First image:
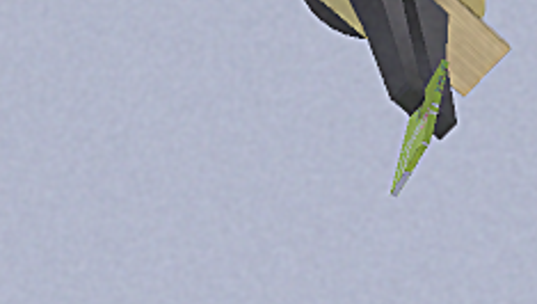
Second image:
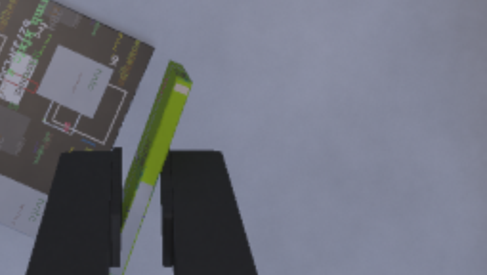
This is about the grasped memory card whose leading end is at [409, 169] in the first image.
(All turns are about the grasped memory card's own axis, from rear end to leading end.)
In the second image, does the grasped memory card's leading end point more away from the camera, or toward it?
Away
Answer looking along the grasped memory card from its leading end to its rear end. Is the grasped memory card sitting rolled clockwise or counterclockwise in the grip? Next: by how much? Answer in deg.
Counterclockwise, 21°
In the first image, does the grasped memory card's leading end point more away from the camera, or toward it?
Toward
